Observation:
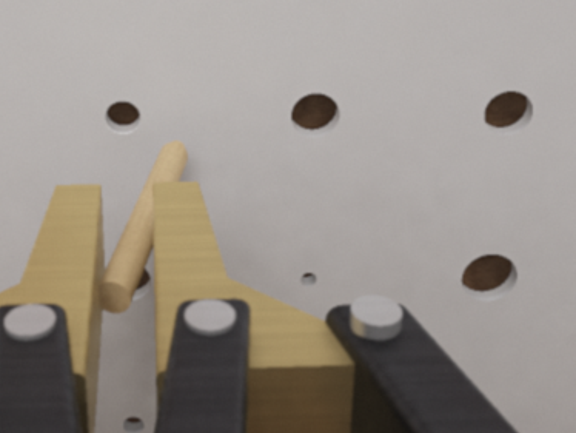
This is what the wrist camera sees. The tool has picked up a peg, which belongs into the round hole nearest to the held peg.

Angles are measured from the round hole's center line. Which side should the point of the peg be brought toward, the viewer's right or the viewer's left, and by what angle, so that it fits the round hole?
The viewer's left, 11°
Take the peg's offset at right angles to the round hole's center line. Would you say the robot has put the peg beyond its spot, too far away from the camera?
Yes
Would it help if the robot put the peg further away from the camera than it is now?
No
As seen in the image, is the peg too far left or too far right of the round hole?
Too far right
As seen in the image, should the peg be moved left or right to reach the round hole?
Left
